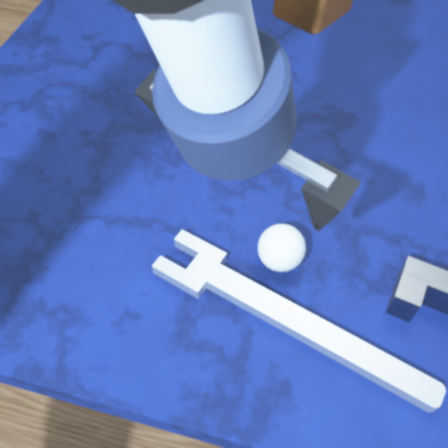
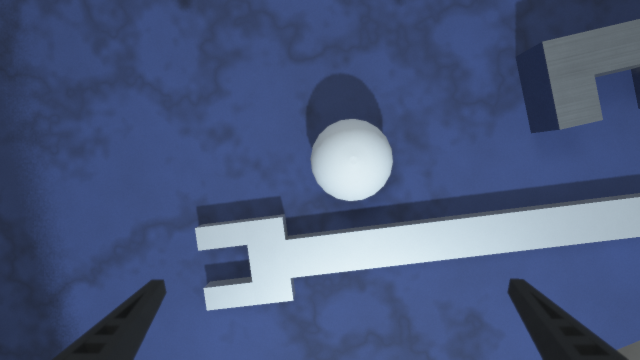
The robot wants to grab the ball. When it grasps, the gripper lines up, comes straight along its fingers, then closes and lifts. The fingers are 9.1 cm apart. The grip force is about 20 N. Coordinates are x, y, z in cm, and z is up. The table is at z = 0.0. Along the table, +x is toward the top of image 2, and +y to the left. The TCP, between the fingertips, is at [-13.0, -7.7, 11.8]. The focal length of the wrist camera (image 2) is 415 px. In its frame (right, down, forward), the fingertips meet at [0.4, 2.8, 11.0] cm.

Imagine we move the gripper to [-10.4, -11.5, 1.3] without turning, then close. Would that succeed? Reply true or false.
false

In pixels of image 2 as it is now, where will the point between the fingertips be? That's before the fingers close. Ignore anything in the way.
[408, 173]

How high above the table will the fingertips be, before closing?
1.3 cm

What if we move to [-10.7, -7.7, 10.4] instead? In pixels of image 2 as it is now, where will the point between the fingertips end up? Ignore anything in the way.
[334, 194]

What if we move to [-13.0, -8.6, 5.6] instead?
[355, 240]

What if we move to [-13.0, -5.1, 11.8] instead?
[239, 284]

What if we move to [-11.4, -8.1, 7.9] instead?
[346, 208]

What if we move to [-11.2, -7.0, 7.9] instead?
[314, 204]

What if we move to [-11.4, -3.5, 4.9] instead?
[238, 200]

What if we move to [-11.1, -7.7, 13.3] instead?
[335, 225]
